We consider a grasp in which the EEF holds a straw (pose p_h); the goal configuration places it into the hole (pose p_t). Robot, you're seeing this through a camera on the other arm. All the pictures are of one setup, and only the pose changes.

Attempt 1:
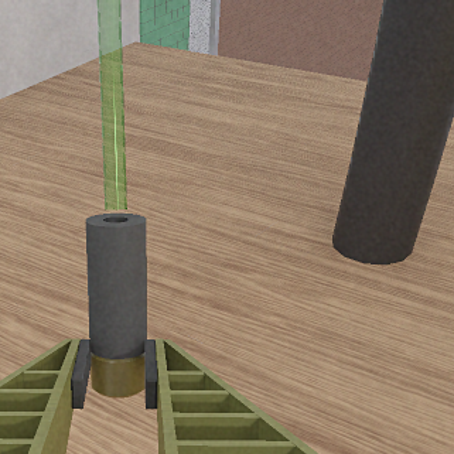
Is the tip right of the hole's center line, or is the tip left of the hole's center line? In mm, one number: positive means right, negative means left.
0.0

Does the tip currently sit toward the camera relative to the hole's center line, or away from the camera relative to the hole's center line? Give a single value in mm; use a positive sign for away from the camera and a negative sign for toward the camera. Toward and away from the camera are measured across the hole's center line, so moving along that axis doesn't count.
0.2

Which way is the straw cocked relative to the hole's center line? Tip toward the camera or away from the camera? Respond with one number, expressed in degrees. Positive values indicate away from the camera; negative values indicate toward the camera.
-10

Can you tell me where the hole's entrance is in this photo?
(116, 219)

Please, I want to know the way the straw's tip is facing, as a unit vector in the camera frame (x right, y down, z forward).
[0.03, 0.98, 0.21]

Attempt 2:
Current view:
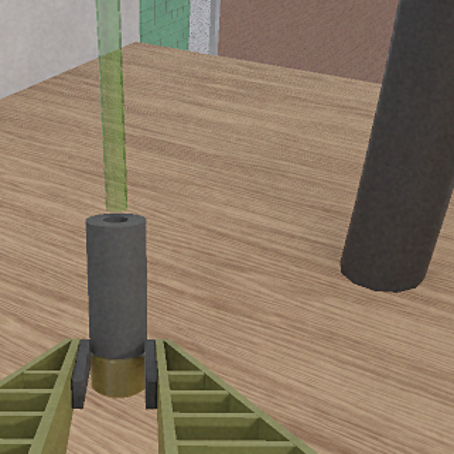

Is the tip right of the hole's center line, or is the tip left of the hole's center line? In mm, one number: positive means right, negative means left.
0.2

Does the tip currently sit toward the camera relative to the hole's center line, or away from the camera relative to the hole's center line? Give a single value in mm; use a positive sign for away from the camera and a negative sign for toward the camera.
3.3

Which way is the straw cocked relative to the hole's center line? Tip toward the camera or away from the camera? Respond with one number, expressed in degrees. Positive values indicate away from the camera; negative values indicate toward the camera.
4

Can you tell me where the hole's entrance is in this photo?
(116, 219)

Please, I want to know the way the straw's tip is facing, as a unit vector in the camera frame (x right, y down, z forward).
[0.04, 0.90, 0.44]

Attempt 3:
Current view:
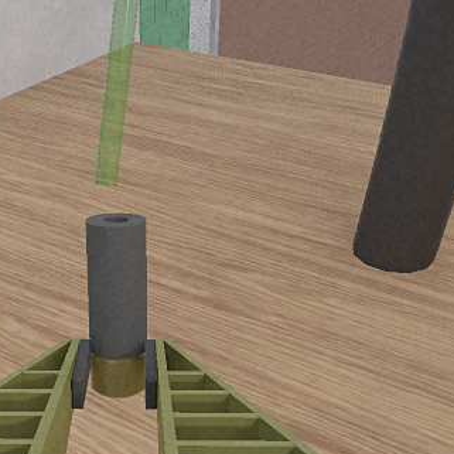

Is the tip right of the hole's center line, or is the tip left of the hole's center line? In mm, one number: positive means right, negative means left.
-2.1

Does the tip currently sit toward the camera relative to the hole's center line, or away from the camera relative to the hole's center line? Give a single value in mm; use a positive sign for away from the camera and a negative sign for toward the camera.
-0.3

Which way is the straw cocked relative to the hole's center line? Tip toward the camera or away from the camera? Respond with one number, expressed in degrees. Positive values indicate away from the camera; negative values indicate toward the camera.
-3

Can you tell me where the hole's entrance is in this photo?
(116, 219)

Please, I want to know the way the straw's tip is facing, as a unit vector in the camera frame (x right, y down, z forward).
[-0.12, 0.94, 0.33]

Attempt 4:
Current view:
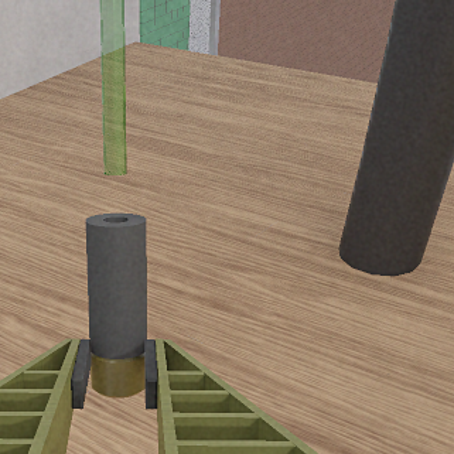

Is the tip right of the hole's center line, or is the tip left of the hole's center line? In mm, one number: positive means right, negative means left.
0.0

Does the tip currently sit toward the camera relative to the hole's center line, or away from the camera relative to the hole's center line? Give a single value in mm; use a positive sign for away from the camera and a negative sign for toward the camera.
0.0

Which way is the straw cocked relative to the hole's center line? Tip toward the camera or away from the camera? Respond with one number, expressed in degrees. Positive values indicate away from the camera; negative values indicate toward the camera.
0

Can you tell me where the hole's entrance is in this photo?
(116, 219)

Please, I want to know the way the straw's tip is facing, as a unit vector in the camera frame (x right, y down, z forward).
[0.01, 0.93, 0.38]

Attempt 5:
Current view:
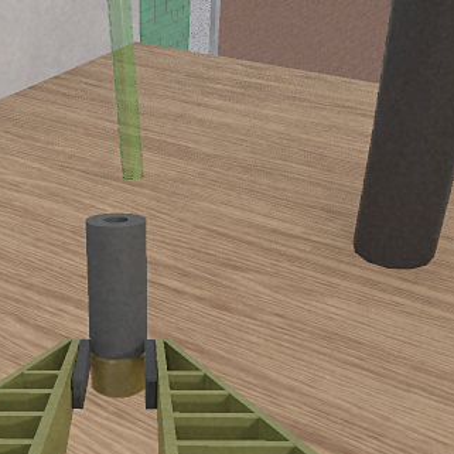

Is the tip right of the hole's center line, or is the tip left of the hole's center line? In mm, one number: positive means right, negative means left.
4.0

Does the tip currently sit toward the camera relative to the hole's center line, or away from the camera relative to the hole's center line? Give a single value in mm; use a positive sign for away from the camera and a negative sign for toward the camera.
7.4

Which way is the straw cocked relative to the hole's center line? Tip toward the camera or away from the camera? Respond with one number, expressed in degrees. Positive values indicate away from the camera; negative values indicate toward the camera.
0

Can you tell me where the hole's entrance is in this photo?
(116, 219)

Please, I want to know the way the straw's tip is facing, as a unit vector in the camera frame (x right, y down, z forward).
[0.09, 0.92, 0.37]
